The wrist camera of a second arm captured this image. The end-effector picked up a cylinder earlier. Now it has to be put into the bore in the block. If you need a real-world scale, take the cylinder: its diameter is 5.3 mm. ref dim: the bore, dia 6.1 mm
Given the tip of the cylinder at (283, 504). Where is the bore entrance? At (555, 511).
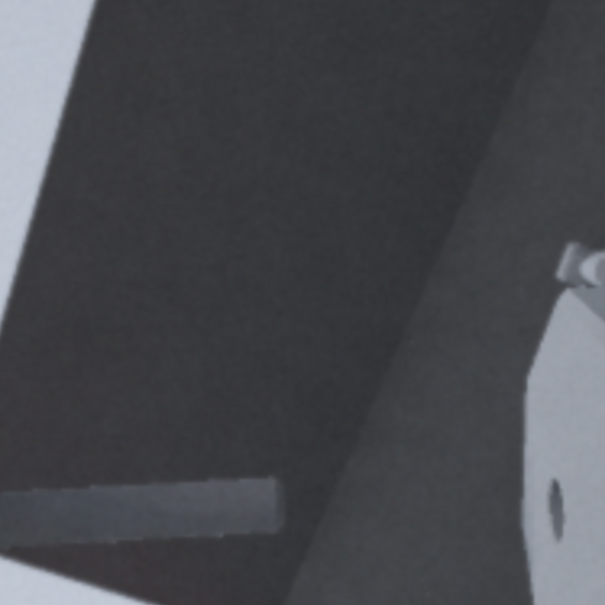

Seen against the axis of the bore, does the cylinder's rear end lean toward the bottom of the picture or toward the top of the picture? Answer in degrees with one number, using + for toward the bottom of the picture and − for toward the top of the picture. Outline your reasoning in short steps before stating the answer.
Tip at (283, 504)
20 mm back along its center line: (75, 516)
If it were straight, that would be at (75, 516)
The difference has a component of 0.0 px toward the bottom of the picture
At about 10.36 px/mm, that's 0.0 / 10.36 = 0.0 mm
Its rear end leans asin(0.0 / 20) = 0° that way
Final answer: 0
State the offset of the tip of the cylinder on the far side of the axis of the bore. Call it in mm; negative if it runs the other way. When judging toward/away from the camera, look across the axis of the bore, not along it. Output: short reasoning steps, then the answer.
Tip at (283, 504), bore at (555, 511)
Gap along the axis ≈ 25.8 mm
Pushed straight in, it lands at (537, 489)
Its miss has a component of 16.2 px further from the camera
Scale that way ≈ 2.35 px/mm
Offset = 16.2 / 2.35 = 6.9 mm
Final answer: 6.9
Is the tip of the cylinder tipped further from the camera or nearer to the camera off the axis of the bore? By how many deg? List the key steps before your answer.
If it were straight, the cylinder would be seen about 87° from end-on
It's seen about 87° from end-on
Its rear end leans 87 - 87 = 0°
Final answer: 0°
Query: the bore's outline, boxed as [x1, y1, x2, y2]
[547, 479, 563, 542]
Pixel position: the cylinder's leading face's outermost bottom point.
(284, 522)
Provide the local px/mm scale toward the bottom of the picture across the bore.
10.3
